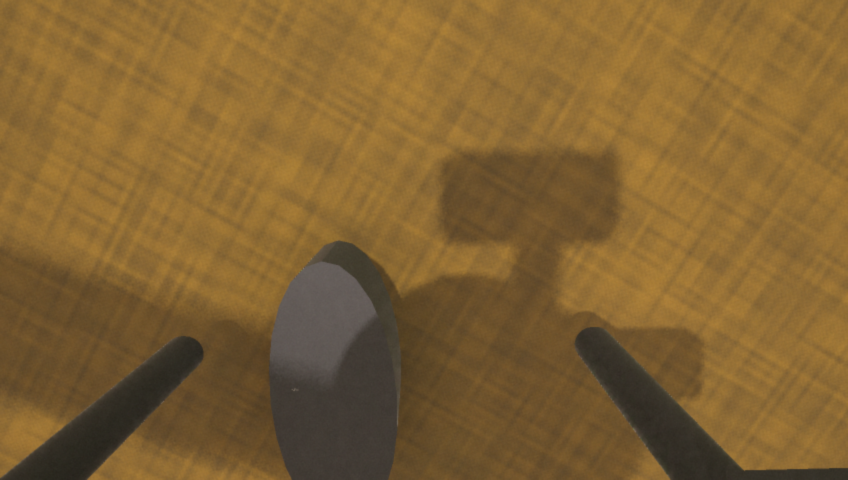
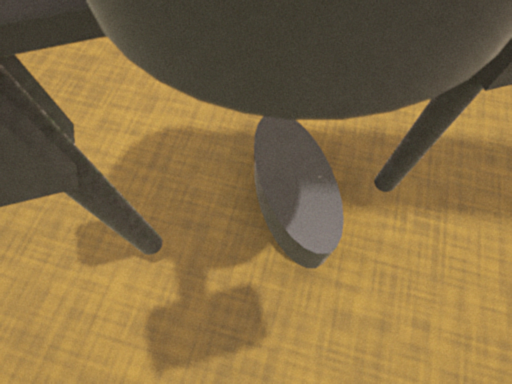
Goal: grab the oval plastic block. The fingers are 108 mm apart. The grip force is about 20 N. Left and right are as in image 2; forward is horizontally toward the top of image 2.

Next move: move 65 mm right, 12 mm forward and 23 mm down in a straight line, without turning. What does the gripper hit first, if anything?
The oval plastic block
